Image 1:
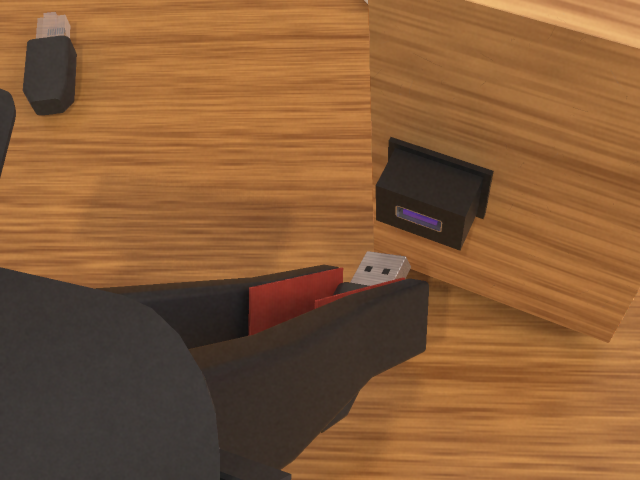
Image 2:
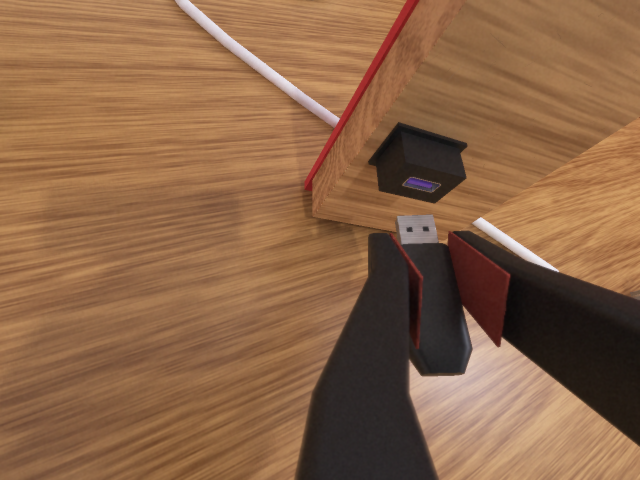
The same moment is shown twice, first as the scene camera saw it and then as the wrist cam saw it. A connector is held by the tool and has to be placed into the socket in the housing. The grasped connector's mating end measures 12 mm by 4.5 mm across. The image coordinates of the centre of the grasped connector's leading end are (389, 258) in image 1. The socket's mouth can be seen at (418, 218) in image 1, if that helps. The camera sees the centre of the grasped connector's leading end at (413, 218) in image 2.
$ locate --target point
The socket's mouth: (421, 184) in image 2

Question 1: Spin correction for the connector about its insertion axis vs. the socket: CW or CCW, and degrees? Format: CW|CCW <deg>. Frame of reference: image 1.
CW 23
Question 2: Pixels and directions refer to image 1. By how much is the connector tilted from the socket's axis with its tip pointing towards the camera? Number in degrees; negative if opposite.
-3
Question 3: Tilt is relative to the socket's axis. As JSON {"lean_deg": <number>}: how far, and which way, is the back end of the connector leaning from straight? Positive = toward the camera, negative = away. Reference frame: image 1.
{"lean_deg": 3}
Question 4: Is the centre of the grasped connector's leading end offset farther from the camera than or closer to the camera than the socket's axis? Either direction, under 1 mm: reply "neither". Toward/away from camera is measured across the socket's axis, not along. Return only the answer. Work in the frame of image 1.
Farther
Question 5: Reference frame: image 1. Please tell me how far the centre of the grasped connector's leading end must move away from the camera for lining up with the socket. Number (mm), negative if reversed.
-3.8
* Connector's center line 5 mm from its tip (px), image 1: (381, 273)
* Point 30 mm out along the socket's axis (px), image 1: (372, 313)
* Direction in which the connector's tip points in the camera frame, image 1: [0.44, -0.76, 0.48]
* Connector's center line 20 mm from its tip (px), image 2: (423, 272)
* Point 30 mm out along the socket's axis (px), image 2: (435, 264)
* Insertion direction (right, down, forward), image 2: [-0.01, -0.89, 0.45]
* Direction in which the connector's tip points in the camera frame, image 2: [-0.02, -0.87, 0.49]
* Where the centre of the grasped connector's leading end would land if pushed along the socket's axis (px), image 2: (408, 188)
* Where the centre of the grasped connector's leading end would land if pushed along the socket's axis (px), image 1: (407, 221)
